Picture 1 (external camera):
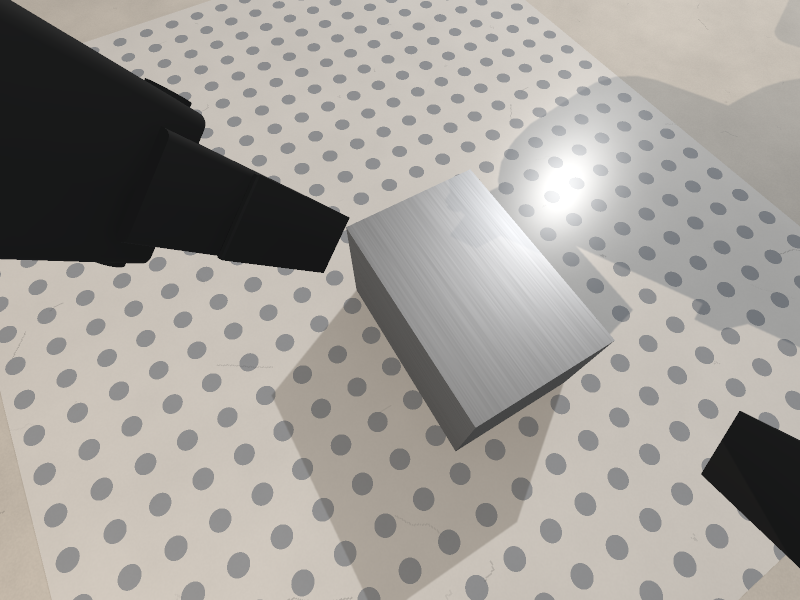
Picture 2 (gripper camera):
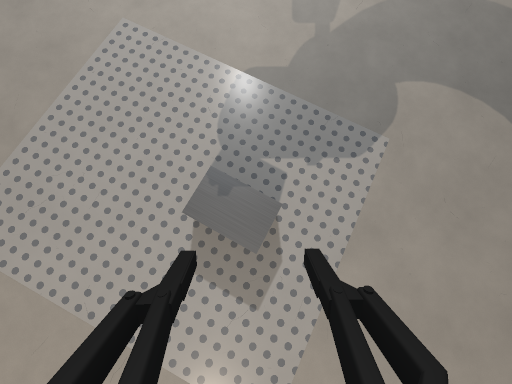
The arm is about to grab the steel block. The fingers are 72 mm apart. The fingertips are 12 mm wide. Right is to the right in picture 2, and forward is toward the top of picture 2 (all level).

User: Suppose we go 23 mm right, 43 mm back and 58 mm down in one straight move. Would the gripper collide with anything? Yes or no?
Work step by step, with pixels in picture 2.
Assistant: Path of the gripper's tip: [250, 257] to [276, 303]
Height above the table: 116 mm to 58 mm
Nothing is in the way.
Answer: No
